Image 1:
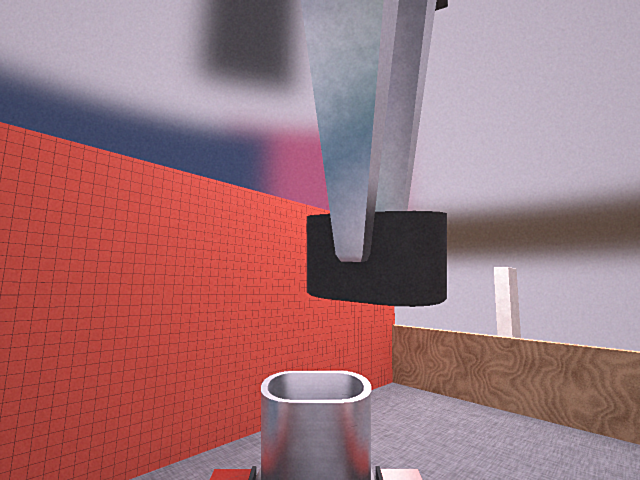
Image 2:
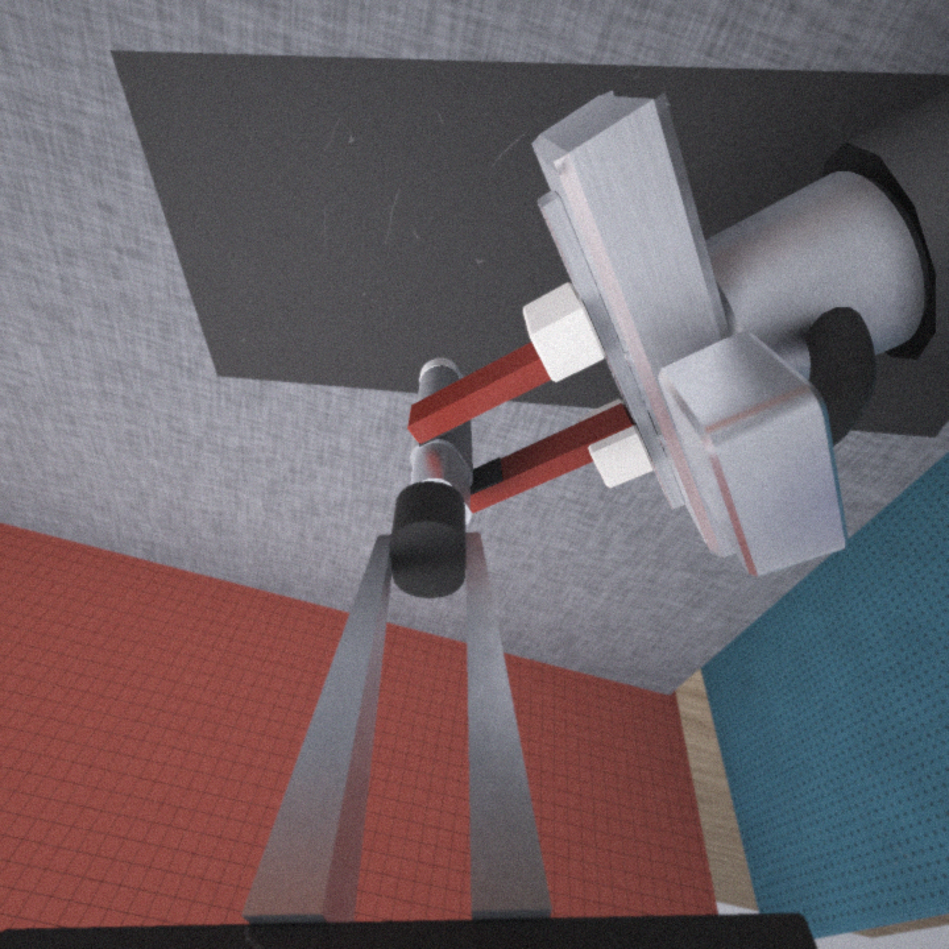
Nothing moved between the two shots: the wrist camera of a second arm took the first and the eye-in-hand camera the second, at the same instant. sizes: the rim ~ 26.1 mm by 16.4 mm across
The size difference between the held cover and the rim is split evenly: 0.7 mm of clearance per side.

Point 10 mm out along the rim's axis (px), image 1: [315, 343]
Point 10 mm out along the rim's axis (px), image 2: [440, 525]
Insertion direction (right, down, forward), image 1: [0.00, 1.00, 0.01]
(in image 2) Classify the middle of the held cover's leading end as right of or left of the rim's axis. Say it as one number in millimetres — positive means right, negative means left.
-3.0
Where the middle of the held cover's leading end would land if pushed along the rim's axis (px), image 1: [372, 395]
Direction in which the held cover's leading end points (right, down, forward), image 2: [-0.01, -0.60, 0.80]
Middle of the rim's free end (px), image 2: [440, 506]
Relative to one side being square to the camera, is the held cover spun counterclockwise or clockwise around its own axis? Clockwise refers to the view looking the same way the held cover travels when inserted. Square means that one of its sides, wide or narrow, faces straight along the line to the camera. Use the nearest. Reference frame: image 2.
Counterclockwise
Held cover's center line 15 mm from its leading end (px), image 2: [428, 555]
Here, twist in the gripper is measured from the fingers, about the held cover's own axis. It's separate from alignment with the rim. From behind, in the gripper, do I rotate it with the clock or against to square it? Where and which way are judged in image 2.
against
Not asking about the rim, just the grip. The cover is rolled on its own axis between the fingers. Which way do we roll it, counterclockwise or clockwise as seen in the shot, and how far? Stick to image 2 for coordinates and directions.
Counterclockwise, 2°
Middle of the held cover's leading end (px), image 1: [373, 294]
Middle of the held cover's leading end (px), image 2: [431, 520]
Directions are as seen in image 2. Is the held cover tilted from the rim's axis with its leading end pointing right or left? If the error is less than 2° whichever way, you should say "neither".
neither
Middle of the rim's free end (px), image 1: [315, 384]
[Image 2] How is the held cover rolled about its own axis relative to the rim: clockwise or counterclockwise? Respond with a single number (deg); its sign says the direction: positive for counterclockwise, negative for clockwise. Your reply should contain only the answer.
-31
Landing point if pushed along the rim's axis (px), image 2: [433, 476]
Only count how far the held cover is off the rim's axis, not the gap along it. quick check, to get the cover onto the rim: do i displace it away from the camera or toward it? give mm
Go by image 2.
away from the camera, 13.4 mm
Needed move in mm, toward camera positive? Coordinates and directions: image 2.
-13.4 mm
